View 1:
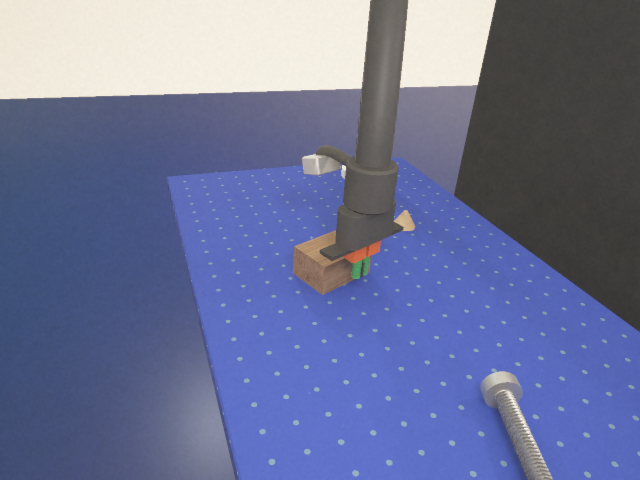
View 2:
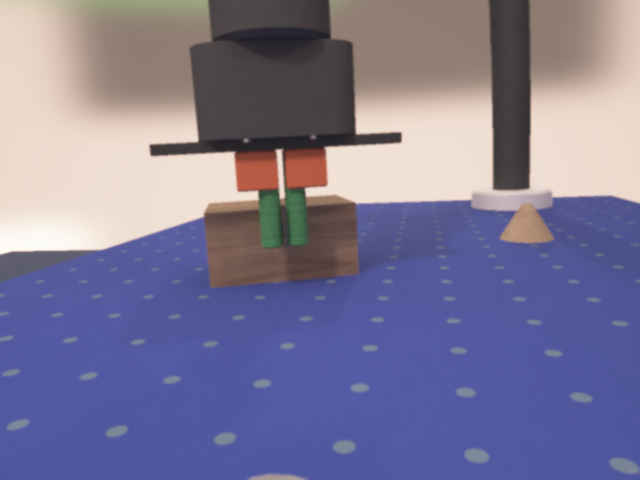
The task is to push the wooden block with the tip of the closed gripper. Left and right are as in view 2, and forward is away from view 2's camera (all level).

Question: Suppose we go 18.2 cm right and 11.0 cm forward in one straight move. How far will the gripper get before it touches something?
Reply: About 4.5 cm
